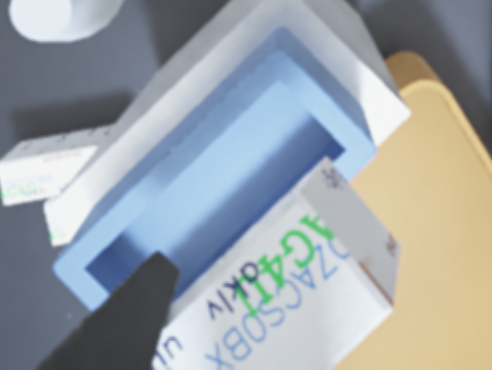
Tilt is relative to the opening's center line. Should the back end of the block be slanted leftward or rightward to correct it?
It should be slanted rightward.

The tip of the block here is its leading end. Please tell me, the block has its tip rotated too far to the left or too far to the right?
Too far to the right.

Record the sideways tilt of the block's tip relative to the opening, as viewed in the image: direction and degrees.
Right, 14°

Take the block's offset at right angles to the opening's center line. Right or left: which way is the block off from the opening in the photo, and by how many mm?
Right, 8.9 mm

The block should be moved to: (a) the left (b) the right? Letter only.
a

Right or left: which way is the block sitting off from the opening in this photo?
right

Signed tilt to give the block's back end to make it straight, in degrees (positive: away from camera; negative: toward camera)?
+9°
